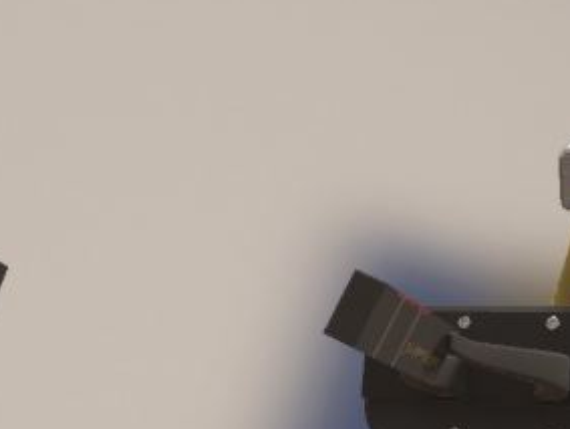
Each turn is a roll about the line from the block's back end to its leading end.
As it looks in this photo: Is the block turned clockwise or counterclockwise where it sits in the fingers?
clockwise
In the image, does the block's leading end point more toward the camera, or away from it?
toward
